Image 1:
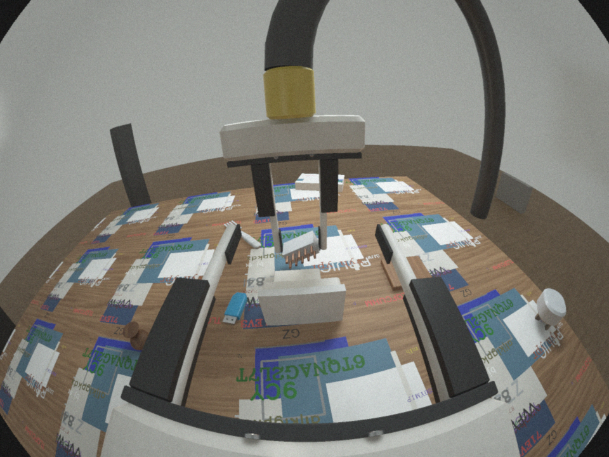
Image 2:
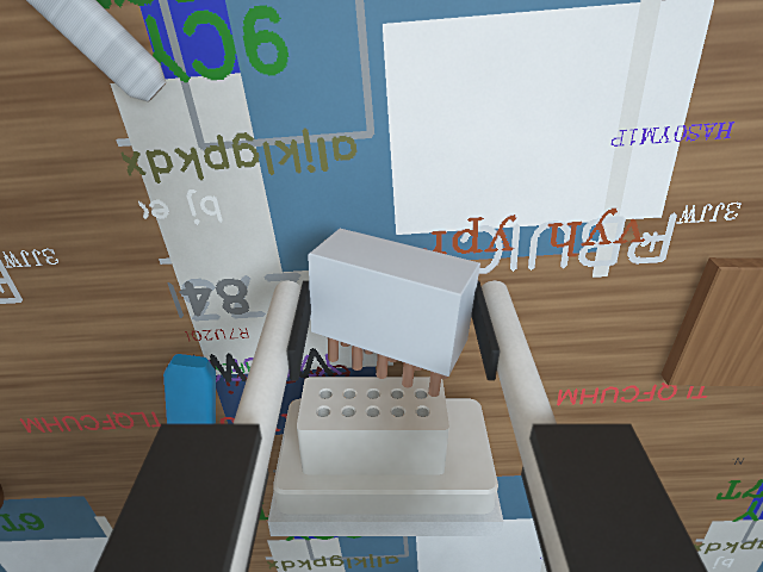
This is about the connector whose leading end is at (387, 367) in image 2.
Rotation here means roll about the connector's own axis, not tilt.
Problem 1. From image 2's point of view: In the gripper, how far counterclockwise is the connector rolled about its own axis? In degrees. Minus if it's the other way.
-24
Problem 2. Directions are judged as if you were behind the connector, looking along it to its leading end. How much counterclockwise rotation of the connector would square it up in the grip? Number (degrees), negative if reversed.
+24
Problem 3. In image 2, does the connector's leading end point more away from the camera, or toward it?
Away
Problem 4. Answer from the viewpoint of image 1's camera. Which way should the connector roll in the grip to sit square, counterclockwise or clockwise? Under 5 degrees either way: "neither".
Clockwise
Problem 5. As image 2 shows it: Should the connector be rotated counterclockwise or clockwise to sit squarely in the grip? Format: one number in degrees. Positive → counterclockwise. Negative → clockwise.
+24
